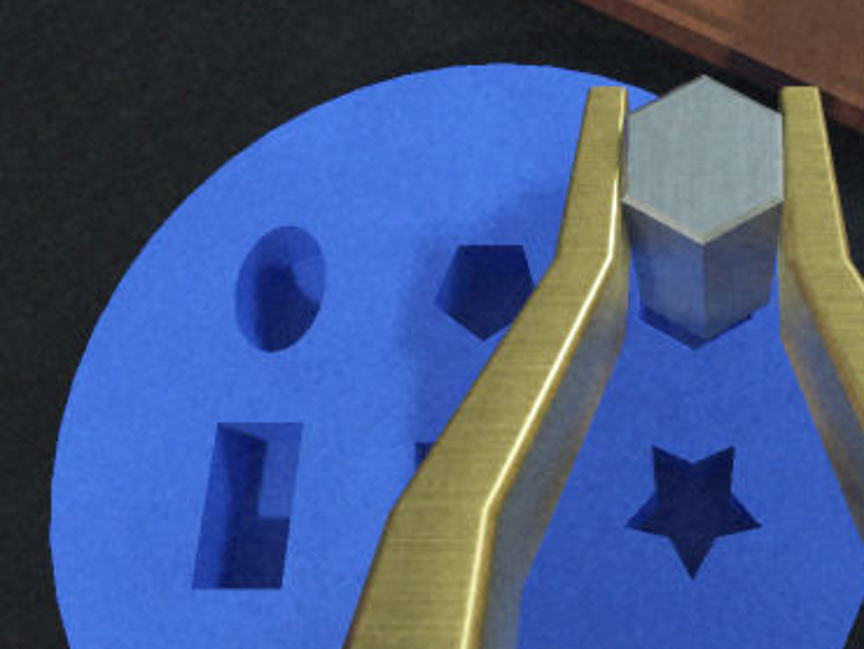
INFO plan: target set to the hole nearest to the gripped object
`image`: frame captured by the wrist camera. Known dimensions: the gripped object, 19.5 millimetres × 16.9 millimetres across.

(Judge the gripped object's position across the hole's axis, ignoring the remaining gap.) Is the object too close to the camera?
Yes.

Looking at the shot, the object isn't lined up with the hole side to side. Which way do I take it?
Left

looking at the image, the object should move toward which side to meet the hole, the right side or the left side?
the left side
